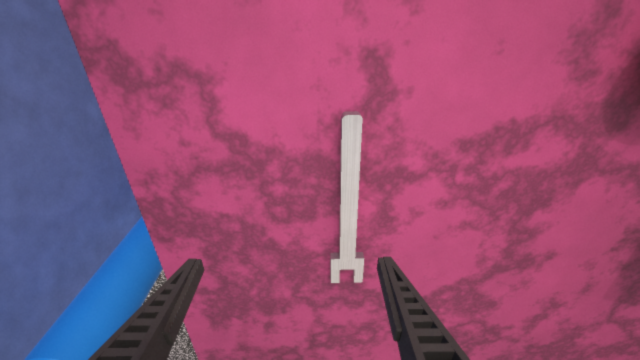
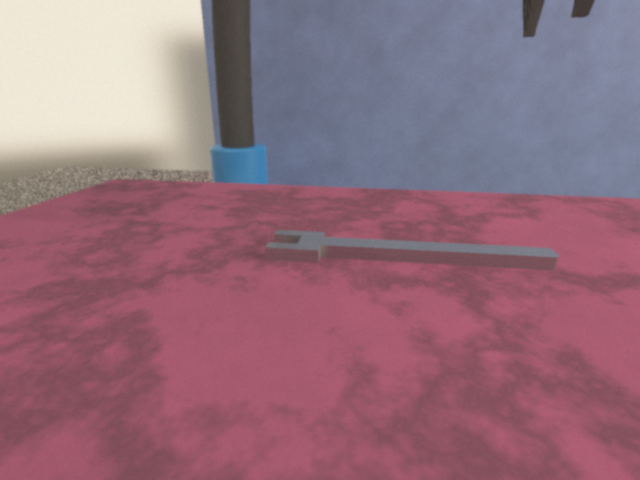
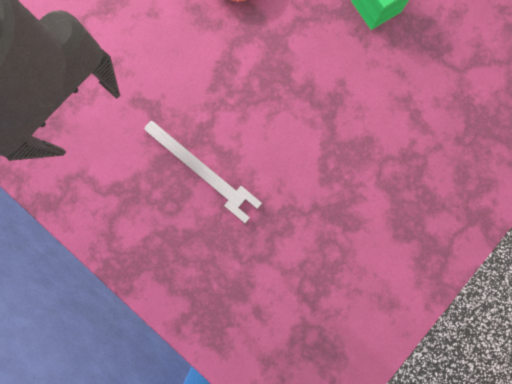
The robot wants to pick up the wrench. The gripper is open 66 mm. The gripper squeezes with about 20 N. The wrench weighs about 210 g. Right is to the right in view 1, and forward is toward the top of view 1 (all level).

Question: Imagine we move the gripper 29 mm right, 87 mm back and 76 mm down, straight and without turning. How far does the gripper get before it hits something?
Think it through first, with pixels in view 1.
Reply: Path of the gripper's tip: (290, 263) to (342, 268)
Height above the table: 135 mm to 60 mm
Nothing is in the way.
Answer: All the way
